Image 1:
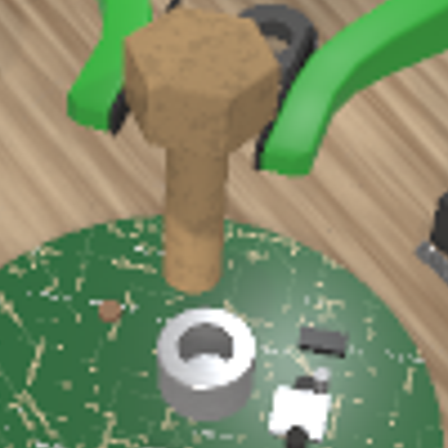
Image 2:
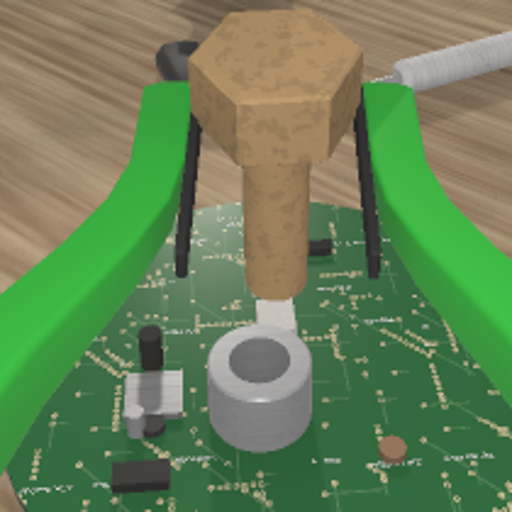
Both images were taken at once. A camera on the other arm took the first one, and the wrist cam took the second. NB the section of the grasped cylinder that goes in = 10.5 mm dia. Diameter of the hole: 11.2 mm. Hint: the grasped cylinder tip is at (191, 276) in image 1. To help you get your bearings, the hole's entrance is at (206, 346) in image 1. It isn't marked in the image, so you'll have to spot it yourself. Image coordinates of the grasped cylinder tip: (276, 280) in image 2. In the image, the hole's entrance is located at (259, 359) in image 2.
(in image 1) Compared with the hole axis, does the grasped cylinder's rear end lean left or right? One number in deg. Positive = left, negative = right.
-3

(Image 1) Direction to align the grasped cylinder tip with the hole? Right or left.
Right

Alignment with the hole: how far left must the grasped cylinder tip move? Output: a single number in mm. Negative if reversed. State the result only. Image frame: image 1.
-2.5

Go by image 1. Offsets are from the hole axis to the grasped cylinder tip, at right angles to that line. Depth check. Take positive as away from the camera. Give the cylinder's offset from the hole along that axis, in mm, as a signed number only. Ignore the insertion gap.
+2.4

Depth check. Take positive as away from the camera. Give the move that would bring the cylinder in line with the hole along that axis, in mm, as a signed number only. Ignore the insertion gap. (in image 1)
-2.4

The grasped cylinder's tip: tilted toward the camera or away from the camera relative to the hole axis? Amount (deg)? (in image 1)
Toward, 10 degrees

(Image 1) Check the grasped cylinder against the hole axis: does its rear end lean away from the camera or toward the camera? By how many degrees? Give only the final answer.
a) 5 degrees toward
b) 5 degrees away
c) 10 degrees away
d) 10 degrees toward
c

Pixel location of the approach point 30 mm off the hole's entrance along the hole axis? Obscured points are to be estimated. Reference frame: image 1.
(205, 250)

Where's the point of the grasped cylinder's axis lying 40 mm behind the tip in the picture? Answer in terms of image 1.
(200, 94)

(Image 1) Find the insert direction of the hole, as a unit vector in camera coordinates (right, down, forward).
[-0.06, 0.47, 0.88]

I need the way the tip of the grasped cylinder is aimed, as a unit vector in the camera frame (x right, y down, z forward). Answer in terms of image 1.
[-0.09, 0.61, 0.78]

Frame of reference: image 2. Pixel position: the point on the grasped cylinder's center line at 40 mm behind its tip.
(276, 97)

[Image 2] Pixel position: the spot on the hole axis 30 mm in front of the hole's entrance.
(256, 223)

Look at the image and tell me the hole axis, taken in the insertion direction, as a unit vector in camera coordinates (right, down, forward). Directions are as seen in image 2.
[0.01, 0.91, 0.42]

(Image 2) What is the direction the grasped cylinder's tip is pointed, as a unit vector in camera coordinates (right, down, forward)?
[0.00, 0.82, 0.57]

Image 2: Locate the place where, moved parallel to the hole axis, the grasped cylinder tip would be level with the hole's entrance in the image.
(276, 366)

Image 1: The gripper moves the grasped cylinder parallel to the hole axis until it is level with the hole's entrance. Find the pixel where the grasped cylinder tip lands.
(192, 336)

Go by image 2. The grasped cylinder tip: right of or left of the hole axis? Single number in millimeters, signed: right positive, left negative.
3.1

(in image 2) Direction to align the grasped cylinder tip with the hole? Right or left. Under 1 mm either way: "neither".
Left
